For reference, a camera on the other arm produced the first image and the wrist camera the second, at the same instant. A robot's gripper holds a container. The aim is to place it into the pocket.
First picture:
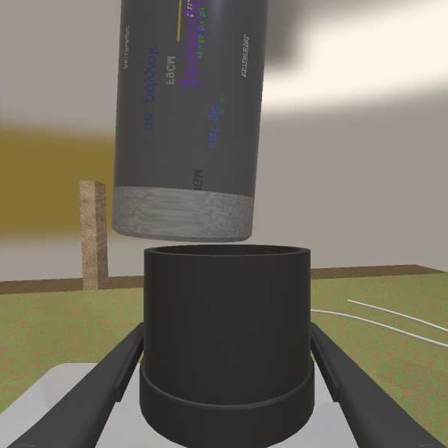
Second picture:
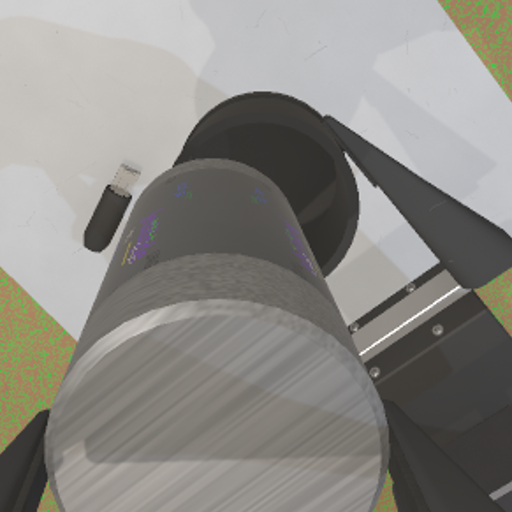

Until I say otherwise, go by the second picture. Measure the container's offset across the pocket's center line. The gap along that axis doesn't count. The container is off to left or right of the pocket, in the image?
Left
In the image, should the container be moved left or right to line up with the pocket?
Right
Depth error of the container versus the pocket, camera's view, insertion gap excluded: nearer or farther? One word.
farther
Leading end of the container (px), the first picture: (184, 234)
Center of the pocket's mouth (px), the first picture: (227, 248)
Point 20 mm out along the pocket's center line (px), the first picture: (227, 202)
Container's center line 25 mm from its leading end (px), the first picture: (187, 178)
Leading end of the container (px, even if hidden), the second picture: (212, 240)
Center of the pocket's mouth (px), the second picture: (260, 209)
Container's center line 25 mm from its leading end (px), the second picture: (212, 266)
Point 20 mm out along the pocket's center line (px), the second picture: (259, 226)
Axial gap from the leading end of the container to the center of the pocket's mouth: 6.1 mm
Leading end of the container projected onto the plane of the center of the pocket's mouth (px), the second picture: (213, 235)
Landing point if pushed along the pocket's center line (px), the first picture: (184, 248)
